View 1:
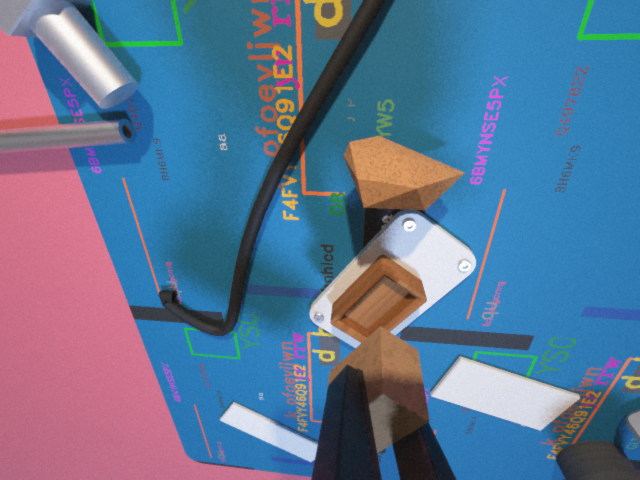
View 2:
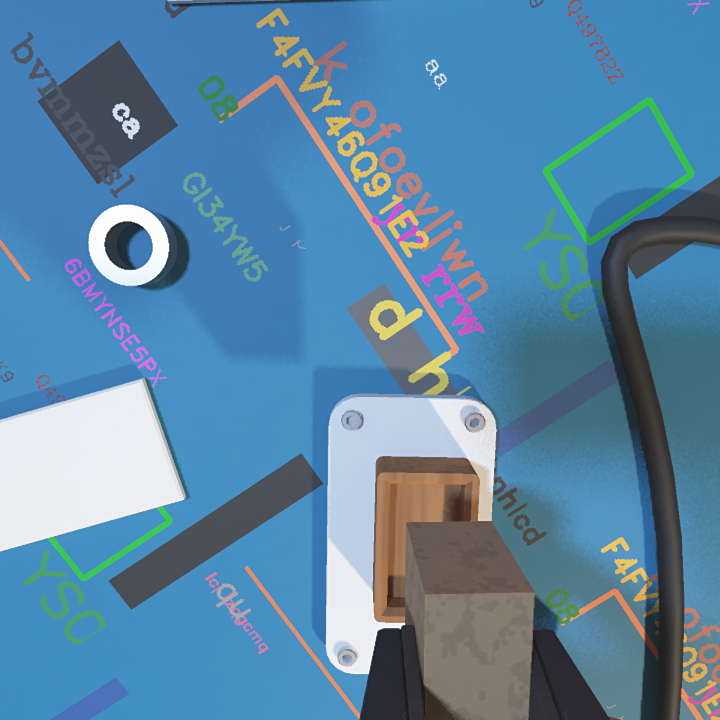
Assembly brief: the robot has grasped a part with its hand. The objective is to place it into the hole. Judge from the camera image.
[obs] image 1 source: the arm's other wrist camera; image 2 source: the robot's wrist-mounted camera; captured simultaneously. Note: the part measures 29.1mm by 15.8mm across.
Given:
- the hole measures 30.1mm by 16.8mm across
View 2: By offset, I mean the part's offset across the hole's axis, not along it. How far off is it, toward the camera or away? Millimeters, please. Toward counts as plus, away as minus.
+2 mm

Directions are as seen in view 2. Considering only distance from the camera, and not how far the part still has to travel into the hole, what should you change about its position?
Move it farther from the camera

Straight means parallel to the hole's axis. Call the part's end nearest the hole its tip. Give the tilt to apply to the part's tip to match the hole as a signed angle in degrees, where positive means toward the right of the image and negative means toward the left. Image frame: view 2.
+1.7°

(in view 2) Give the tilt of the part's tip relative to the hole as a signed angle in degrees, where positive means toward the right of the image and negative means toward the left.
-1.7°

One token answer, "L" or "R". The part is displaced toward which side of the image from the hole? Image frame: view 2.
R

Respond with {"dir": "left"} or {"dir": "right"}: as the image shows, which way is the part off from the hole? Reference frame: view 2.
{"dir": "right"}
